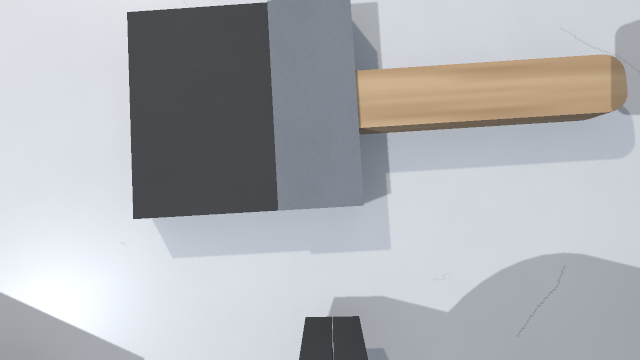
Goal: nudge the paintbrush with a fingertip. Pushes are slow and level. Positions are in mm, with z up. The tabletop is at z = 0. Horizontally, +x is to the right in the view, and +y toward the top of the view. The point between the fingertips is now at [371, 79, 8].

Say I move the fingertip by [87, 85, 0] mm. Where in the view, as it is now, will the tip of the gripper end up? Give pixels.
[608, 62]

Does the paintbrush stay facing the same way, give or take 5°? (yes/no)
no
